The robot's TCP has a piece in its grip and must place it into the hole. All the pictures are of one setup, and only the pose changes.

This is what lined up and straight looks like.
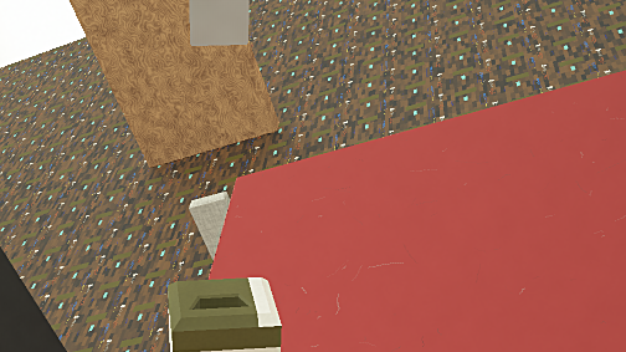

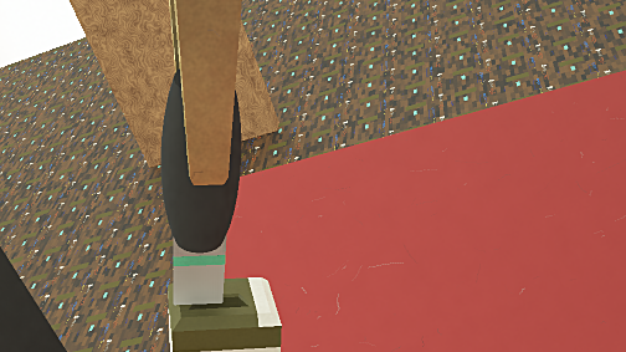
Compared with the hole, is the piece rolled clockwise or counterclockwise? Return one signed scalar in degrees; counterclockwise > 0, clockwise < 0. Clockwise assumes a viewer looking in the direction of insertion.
0
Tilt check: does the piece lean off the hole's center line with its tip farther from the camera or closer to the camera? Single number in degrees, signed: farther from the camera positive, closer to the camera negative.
17
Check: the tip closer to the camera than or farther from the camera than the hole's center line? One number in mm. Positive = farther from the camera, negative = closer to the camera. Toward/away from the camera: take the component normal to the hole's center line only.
-0.3
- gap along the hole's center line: 1.0 mm

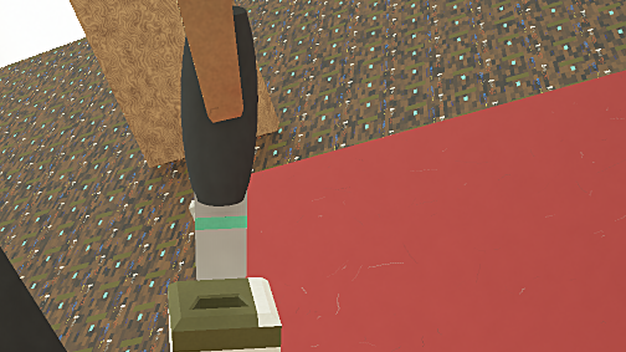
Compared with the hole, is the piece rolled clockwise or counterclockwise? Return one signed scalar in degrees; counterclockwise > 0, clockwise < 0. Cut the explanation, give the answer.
0
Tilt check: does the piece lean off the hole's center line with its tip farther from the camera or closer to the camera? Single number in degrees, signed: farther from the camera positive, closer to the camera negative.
0
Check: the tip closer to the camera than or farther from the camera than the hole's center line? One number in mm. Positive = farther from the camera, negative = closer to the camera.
0.3
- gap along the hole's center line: 6.2 mm

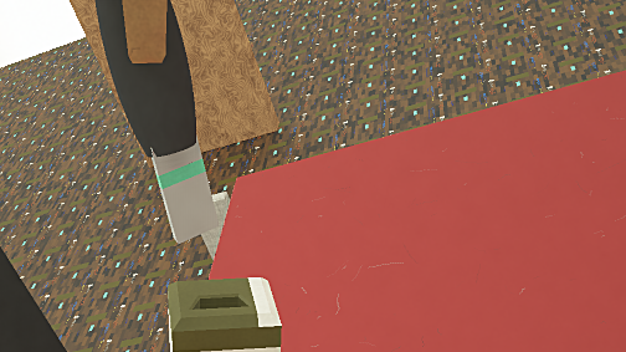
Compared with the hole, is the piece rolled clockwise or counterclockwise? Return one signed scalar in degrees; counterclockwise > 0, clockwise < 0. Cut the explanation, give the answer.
31
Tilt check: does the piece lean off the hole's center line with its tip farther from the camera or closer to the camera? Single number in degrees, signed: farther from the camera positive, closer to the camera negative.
-8
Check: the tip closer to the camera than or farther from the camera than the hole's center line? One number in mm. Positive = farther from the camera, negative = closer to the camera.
-1.8
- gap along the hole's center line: 16.9 mm

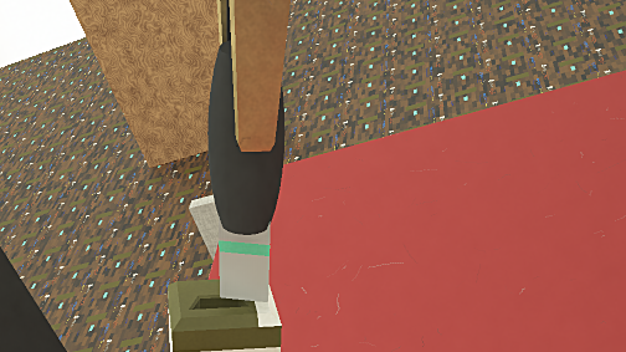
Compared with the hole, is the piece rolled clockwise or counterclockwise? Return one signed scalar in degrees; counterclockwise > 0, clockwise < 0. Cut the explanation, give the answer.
-17
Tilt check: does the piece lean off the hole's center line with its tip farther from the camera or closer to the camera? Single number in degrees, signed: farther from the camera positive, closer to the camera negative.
5
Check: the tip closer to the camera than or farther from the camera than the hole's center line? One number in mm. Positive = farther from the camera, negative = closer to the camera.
1.1
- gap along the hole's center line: 0.8 mm
